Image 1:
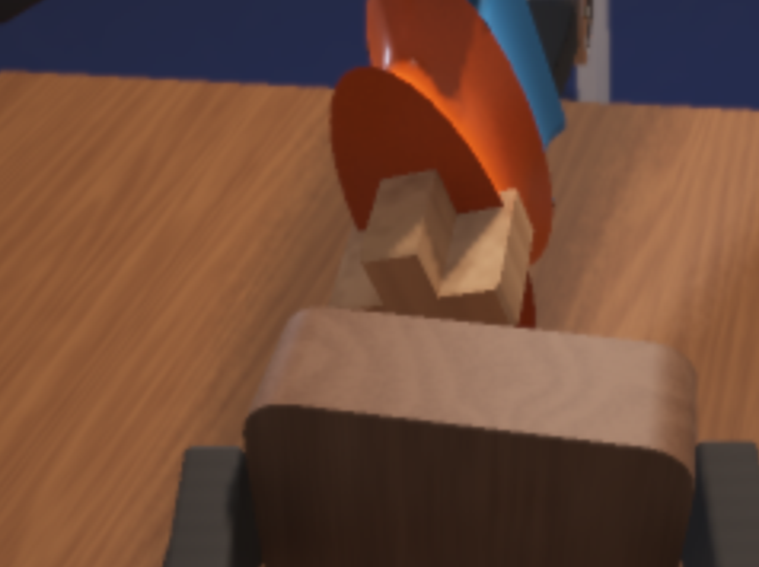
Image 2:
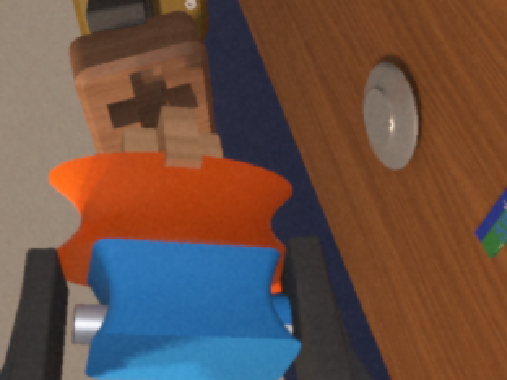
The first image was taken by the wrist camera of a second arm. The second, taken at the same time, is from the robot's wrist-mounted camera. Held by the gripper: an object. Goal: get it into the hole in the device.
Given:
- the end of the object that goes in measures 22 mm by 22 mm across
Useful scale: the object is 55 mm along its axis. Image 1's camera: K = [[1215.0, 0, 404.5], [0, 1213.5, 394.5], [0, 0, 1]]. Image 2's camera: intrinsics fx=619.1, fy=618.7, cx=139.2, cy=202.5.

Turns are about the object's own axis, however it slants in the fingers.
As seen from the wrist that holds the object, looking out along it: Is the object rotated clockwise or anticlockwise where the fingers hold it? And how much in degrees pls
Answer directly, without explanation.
12 degrees clockwise
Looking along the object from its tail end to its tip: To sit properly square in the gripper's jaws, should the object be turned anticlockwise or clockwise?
Anticlockwise
